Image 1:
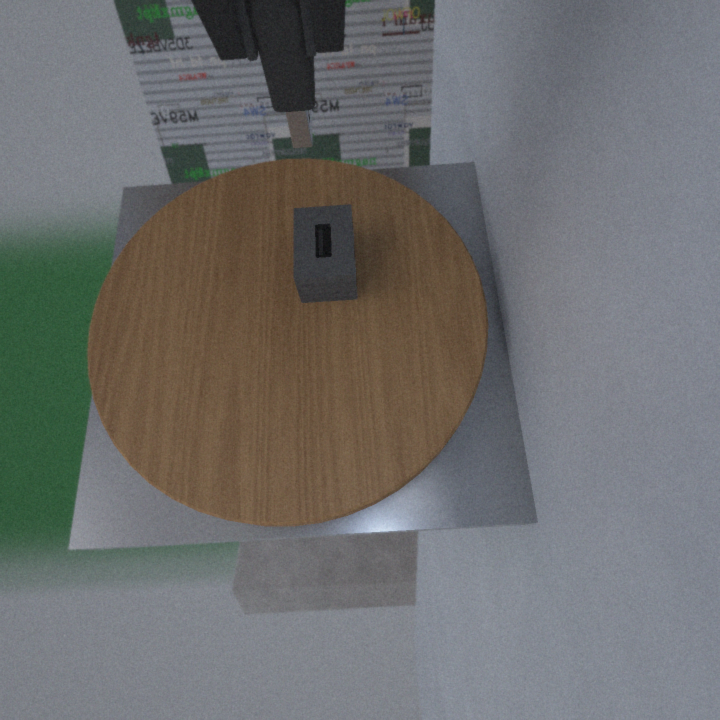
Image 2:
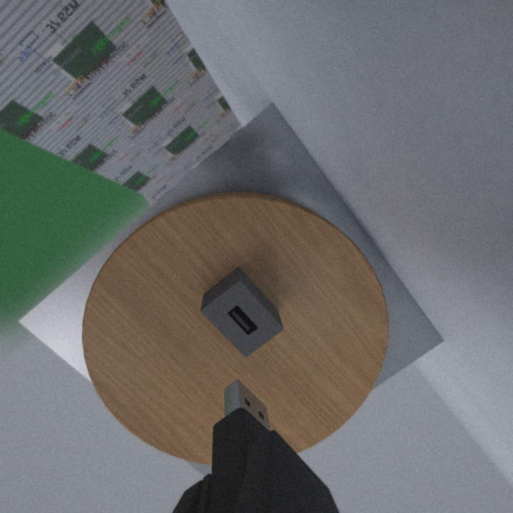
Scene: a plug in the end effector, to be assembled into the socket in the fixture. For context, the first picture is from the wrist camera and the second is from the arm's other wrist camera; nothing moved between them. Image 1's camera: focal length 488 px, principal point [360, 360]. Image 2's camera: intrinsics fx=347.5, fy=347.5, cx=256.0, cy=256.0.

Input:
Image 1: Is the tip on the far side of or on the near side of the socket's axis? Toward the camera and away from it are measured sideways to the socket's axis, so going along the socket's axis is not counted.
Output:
Far side
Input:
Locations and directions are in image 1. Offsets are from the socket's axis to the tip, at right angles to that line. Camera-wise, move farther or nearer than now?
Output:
Nearer
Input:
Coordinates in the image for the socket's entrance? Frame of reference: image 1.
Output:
[323, 240]
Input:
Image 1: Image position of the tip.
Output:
[302, 127]
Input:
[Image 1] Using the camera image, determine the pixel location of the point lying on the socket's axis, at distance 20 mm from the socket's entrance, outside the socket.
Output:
[315, 197]
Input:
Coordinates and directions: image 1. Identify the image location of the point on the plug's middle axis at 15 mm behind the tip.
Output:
[291, 70]
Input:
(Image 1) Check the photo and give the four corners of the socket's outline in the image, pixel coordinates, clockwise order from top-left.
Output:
[314, 224], [330, 223], [331, 256], [315, 257]
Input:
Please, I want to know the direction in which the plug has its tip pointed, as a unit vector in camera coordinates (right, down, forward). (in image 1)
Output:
[0.04, 0.32, 0.95]
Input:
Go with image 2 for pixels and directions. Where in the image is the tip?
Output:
[245, 397]
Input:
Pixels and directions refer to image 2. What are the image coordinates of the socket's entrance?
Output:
[242, 320]
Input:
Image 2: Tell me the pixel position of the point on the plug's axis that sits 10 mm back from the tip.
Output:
[248, 428]
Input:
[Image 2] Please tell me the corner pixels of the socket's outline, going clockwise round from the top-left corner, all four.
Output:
[226, 313], [237, 305], [258, 327], [248, 335]
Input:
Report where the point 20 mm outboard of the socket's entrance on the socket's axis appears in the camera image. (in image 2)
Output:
[244, 350]
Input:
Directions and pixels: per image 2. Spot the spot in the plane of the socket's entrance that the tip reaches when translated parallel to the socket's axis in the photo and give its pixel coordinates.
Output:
[241, 318]
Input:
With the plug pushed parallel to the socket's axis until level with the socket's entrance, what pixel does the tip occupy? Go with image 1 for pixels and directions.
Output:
[323, 237]
